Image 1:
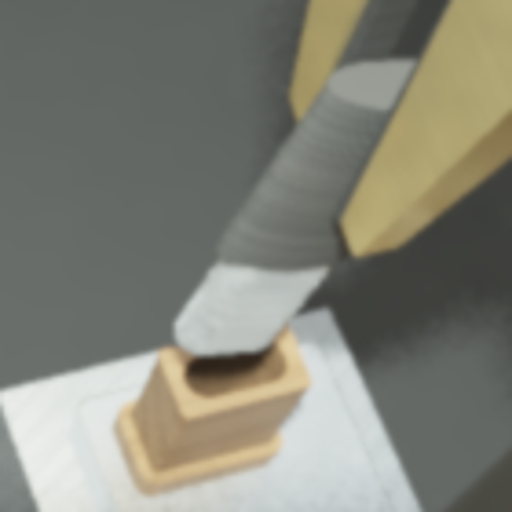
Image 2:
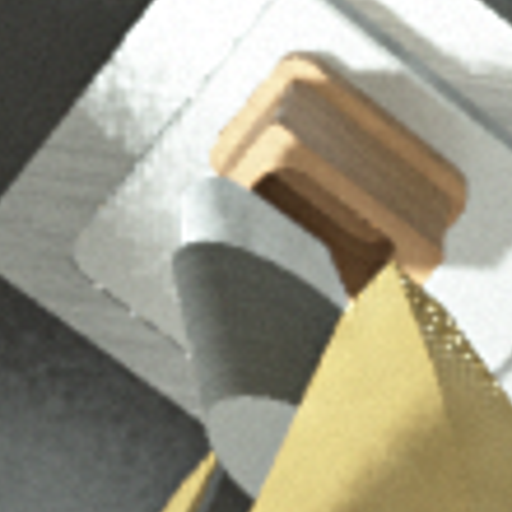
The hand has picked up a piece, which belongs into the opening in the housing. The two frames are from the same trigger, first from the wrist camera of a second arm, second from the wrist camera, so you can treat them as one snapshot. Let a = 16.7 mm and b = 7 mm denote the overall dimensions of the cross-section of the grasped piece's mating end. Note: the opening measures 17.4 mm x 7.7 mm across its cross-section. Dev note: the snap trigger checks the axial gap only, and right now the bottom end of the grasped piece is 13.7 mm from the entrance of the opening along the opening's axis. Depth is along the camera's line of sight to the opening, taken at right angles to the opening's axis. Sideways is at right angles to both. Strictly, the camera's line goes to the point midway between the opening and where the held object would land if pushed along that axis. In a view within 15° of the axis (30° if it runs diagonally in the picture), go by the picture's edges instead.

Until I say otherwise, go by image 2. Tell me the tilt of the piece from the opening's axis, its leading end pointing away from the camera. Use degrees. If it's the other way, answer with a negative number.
-1

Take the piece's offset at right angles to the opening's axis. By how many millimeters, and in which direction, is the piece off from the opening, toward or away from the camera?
2.3 mm toward the camera

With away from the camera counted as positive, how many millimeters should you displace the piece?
2.3 mm

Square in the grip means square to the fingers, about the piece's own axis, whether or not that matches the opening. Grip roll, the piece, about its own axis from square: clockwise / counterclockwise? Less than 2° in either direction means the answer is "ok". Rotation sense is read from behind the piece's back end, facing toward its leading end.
ok

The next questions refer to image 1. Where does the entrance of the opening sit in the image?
(235, 368)

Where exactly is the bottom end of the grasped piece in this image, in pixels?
(221, 334)

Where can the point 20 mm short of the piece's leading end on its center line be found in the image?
(288, 244)

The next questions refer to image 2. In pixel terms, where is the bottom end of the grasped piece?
(254, 237)

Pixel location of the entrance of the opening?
(323, 235)

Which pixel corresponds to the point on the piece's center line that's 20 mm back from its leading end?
(283, 325)

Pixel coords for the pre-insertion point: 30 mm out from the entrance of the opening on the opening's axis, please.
(295, 339)

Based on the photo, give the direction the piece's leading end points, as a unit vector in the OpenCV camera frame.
[-0.26, -0.40, 0.88]

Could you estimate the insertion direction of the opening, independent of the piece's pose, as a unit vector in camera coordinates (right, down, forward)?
[-0.03, -0.32, 0.95]

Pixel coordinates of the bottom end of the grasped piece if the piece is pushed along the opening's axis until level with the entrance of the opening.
(270, 196)

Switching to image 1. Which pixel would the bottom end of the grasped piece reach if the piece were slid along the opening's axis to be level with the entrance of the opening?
(197, 379)

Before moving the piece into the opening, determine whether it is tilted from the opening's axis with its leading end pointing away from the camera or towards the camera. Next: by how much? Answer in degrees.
13° towards

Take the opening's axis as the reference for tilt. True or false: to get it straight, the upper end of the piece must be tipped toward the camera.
True
